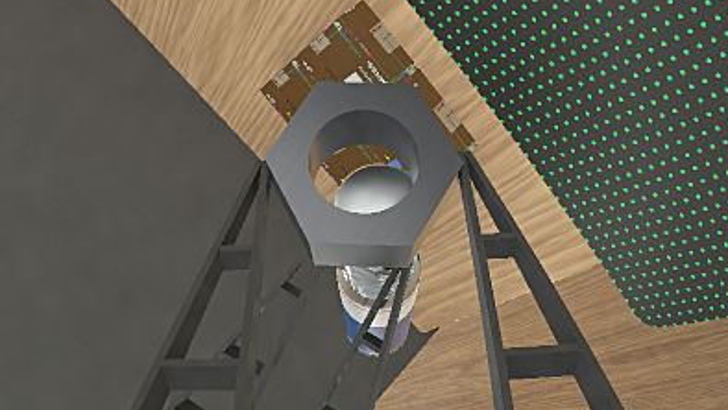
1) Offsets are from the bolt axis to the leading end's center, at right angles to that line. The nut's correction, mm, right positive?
3.8 mm
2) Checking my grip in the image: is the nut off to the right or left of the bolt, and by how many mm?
Left, 3.8 mm
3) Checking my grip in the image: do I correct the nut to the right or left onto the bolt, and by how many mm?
Right, 3.8 mm
